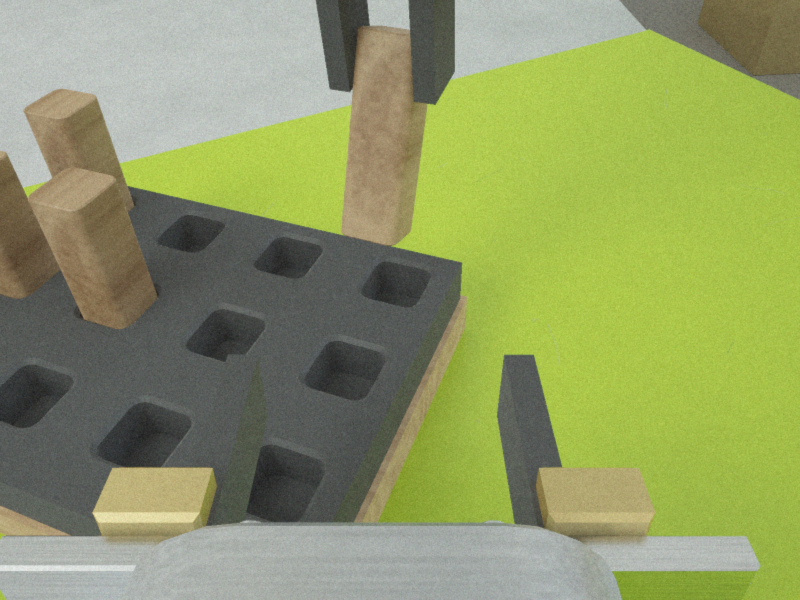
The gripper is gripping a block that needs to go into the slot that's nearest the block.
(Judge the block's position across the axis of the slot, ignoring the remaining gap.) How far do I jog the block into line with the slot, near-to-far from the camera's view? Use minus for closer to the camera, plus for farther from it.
-1.1 mm
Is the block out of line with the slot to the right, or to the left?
left
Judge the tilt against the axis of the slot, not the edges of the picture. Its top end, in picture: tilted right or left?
right
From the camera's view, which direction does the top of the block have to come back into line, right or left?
Left
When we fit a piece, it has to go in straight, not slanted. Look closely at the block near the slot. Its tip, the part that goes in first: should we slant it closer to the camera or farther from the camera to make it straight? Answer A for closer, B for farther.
B
